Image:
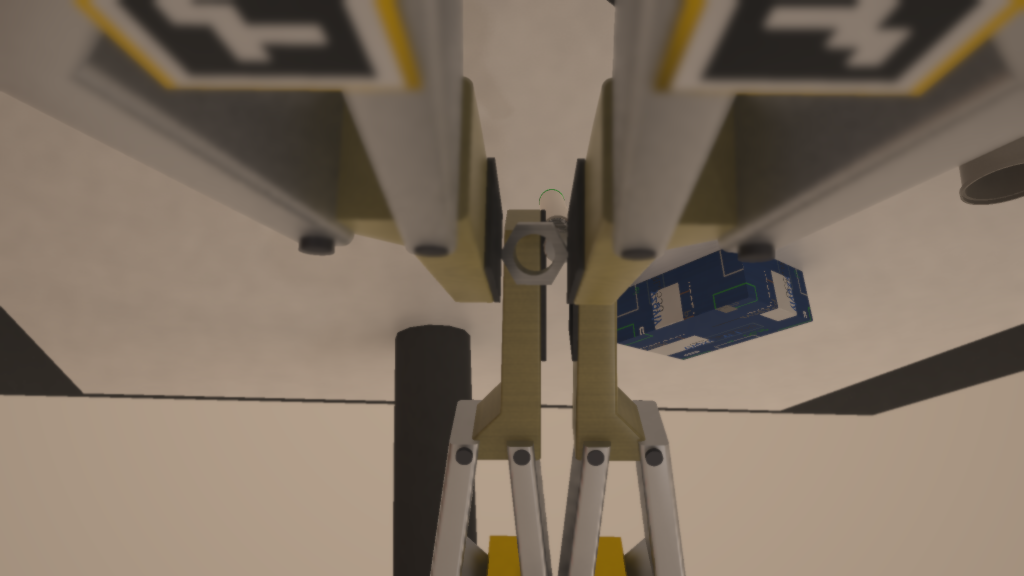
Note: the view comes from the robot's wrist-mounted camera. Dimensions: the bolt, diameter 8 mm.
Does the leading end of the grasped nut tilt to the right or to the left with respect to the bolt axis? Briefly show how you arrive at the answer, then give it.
Leading end at (535, 251)
10 mm back along its center line: (533, 256)
If it were straight, that would be at (535, 259)
The difference has a component of 2.8 px to the left
At about 4.84 px/mm, that's 2.8 / 4.84 = 0.6 mm
Its back end leans asin(0.6 / 10) = 3° that way, so its leading end points to the right
=> Right

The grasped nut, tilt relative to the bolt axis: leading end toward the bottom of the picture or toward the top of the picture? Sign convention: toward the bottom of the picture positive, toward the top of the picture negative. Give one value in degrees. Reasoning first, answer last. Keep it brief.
Leading end at (535, 251)
10 mm back along its center line: (533, 256)
If it were straight, that would be at (535, 259)
The difference has a component of 2.8 px toward the top of the picture
At about 4.76 px/mm, that's 2.8 / 4.76 = 0.6 mm
Its back end leans asin(0.6 / 10) = 3° that way, so its leading end points toward the bottom of the picture
=> +3

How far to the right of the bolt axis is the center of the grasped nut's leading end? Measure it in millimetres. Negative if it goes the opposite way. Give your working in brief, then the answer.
Leading end at (535, 251), bolt at (560, 247)
Gap along the axis ≈ 9.1 mm
Pushed straight on, it lands at (535, 244)
Its miss has a component of 24.7 px to the left
Scale that way ≈ 4.3 px/mm
Offset = 24.7 / 4.3 = 5.7 mm
=> -5.7

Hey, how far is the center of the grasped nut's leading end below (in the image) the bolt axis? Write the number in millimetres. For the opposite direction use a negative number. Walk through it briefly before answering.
Leading end at (535, 251), bolt at (560, 247)
Gap along the axis ≈ 9.1 mm
Pushed straight on, it lands at (535, 244)
Its miss has a component of 3.3 px toward the top of the picture
Scale that way ≈ 4.24 px/mm
Offset = 3.3 / 4.24 = 0.8 mm
=> -0.8
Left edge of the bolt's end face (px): (544, 247)
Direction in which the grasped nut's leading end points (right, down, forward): [0.09, -0.17, 0.98]
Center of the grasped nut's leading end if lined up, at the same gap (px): (561, 254)
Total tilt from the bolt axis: 5°
